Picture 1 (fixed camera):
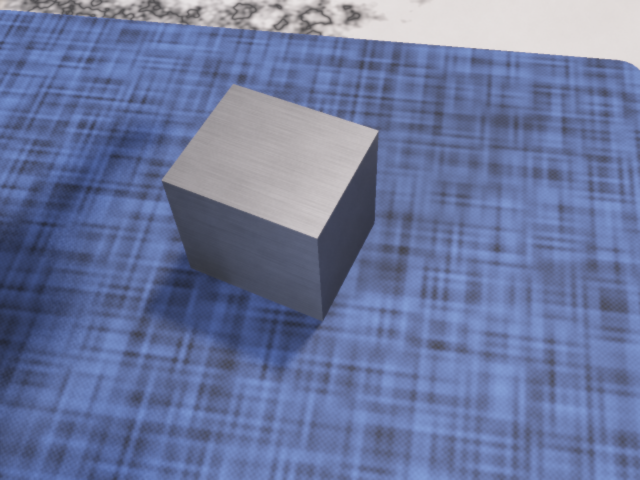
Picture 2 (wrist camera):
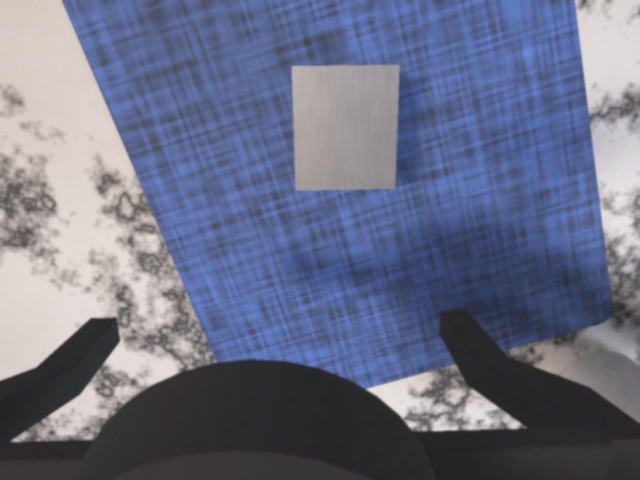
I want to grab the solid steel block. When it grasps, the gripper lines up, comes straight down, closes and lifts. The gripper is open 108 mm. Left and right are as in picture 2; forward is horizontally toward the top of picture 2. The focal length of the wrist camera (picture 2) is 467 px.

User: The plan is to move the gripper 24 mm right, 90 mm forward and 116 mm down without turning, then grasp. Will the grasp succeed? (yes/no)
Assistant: no

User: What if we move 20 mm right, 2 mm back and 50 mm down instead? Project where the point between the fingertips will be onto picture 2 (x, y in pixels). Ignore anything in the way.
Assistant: (331, 276)

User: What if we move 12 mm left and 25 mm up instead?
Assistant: (234, 367)

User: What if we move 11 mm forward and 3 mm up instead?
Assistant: (279, 299)

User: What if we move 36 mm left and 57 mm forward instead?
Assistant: (154, 156)

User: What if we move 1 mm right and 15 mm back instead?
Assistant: (285, 366)

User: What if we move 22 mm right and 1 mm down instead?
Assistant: (344, 324)

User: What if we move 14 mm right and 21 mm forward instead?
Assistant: (322, 267)

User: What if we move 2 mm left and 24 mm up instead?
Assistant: (270, 366)
